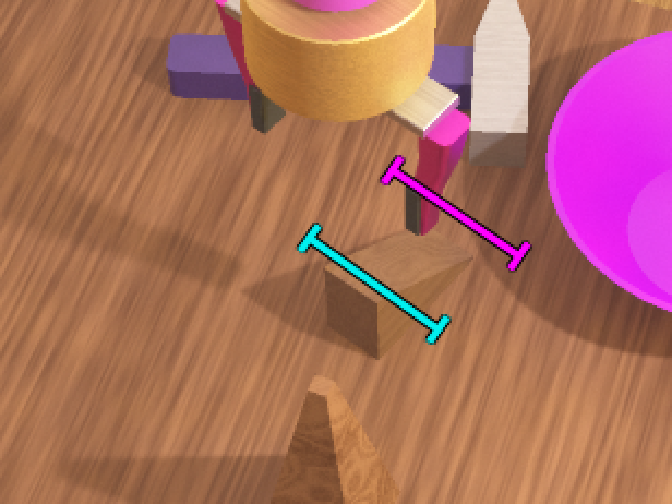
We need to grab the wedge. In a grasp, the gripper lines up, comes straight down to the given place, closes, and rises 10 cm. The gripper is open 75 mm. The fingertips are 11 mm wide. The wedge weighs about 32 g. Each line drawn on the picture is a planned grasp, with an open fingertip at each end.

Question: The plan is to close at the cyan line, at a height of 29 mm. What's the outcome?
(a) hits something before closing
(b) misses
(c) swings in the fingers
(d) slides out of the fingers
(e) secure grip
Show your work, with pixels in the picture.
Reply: Open fingertips: [309, 238] and [438, 329]
Way in: clear.
The fingers overlap it by 12 mm from their tips.
Width at the pads: 29 mm
Once gripped, the pads press on it head-on.
Weight: about 32 g
Center of mass: [387, 287], 9 mm horizontally from the middle of where it's gripped
The pads can hold that.
Answer: e
